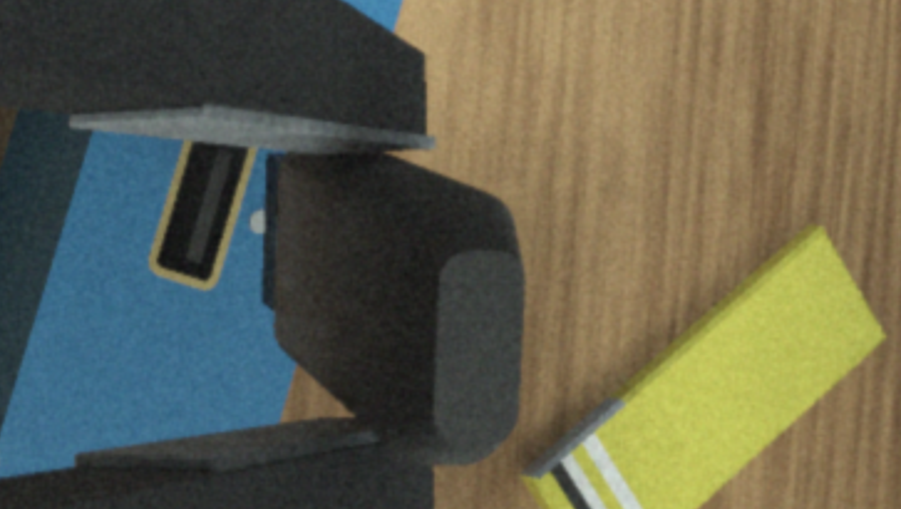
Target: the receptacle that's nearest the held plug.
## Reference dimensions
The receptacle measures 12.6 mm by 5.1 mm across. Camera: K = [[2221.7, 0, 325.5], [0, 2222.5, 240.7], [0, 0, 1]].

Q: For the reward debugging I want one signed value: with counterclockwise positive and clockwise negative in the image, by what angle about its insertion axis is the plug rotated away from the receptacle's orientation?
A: 18°
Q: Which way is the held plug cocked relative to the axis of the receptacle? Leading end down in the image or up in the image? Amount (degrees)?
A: Up, 7°
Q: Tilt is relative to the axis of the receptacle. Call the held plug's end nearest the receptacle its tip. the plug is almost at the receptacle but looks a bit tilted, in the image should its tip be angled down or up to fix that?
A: its tip should be angled down.
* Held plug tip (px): (291, 228)
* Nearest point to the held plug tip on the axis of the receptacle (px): (265, 203)
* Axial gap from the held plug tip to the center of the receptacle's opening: 13.5 mm
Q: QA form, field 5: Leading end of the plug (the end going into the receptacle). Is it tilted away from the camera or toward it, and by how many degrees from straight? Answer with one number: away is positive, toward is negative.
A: 11°
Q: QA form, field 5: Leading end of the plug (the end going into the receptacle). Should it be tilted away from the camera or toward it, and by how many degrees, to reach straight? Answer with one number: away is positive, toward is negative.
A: -11°
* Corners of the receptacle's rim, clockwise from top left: (197, 121), (251, 141), (208, 283), (154, 265)
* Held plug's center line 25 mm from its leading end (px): (366, 275)
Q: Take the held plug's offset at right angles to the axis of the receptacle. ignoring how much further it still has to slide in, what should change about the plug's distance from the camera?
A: make it closer
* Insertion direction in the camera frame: [-0.41, -0.02, 0.91]
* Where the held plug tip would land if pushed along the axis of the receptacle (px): (228, 225)
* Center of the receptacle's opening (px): (203, 202)
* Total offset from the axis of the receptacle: 2.9 mm
